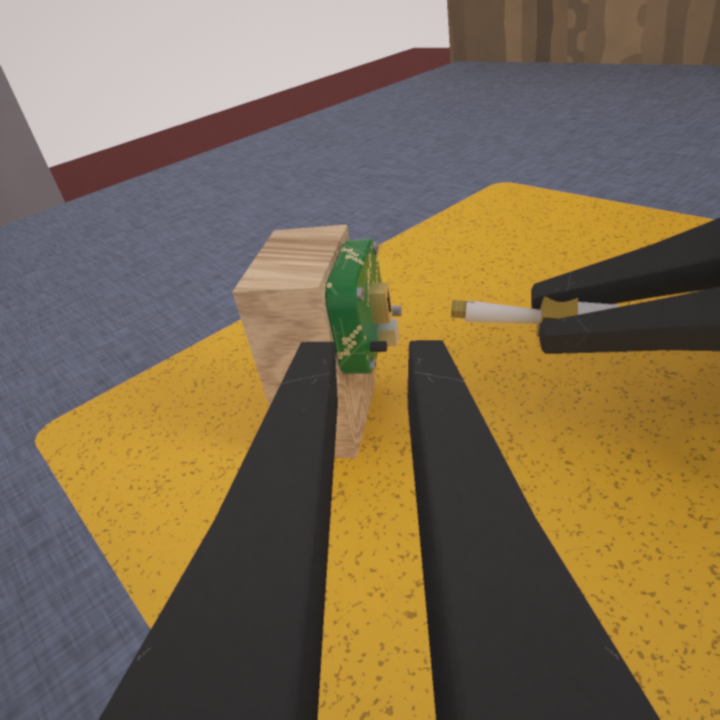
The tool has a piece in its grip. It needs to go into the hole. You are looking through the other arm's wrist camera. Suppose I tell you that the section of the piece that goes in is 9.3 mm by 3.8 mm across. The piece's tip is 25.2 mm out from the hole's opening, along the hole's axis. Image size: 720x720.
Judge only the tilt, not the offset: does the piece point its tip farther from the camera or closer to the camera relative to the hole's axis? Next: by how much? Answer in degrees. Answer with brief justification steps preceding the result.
If it were straight, the piece would be seen about 86° from end-on
It's seen about 89° from end-on
Its tail end leans 89 - 86 = 3° farther from the camera, so its tip points closer to the camera
Answer: closer, 3°
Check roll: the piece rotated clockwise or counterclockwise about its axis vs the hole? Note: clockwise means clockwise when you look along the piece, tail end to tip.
counterclockwise
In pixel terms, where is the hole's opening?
(389, 302)
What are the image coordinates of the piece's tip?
(451, 309)
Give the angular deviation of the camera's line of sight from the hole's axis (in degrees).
80°
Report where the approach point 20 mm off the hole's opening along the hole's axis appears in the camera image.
(437, 300)
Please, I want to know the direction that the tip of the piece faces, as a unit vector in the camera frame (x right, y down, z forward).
[-0.98, -0.09, 0.17]
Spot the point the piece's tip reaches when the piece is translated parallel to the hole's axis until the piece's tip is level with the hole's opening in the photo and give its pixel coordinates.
(390, 312)
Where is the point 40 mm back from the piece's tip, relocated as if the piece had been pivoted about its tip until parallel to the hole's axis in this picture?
(554, 305)
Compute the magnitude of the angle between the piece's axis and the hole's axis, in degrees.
8°
